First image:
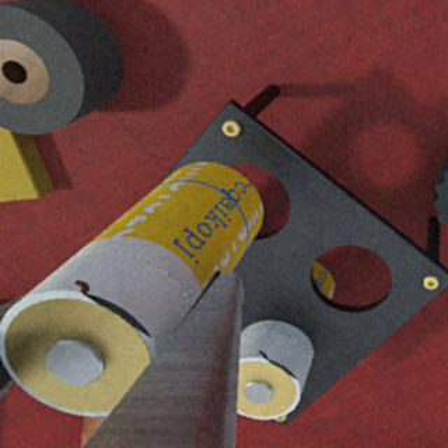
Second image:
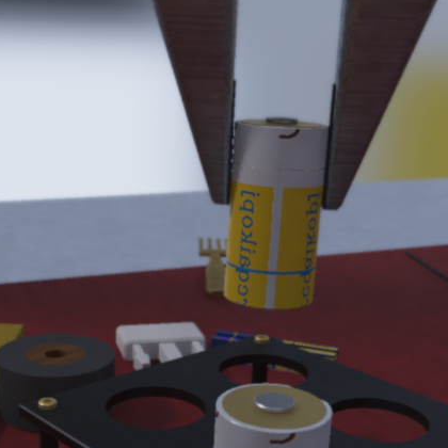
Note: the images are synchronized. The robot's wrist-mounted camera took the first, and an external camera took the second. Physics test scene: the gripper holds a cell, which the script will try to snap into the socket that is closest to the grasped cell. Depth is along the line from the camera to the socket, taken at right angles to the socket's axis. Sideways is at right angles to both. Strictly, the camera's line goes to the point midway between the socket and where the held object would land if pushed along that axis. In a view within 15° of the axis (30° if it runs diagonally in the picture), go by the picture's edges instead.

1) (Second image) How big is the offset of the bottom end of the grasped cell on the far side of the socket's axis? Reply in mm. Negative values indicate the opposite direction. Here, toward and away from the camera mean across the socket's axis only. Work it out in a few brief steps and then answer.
The second image: leading end at [267, 297], socket at [263, 370]
The first image: leading end at [213, 207], socket at [247, 203]
Let g be the gap along the axis, d the offset away from the second image's camera, and s the offset to the right in the second image
s ≈ -0.3 mm
In the second image it looks 21.6 mm out along the axis: 0.93 g + 0.38 d = 21.6
In the first image it looks 5.2 mm out along the axis: 0.6 g - 0.64 d - 0.48 s = 5.2
Solving: g = 19.1 mm, d = 10.0 mm
Final answer: 10.0
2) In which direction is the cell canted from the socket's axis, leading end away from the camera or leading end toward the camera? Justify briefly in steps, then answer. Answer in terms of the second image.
If it were straight, the cell would be seen about 73° from end-on
It's seen about 75° from end-on
Its back end leans 75 - 73 = 2° away from the camera, so its leading end points toward the camera
Final answer: Toward
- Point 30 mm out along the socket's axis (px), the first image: [200, 266]
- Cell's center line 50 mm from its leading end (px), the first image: [78, 358]
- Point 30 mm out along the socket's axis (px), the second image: [270, 271]
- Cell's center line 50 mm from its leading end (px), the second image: [281, 122]
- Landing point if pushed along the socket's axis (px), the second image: [263, 358]
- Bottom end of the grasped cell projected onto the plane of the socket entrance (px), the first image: [242, 173]
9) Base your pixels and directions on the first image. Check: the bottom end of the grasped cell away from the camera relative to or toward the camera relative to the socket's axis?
Toward
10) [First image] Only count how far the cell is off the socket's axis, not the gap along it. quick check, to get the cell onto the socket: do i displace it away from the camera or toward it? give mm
away from the camera, 7.7 mm
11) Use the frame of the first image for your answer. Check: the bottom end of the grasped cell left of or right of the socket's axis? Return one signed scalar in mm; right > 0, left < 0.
-6.5
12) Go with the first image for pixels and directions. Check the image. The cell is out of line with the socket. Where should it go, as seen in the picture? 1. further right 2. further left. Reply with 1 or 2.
1
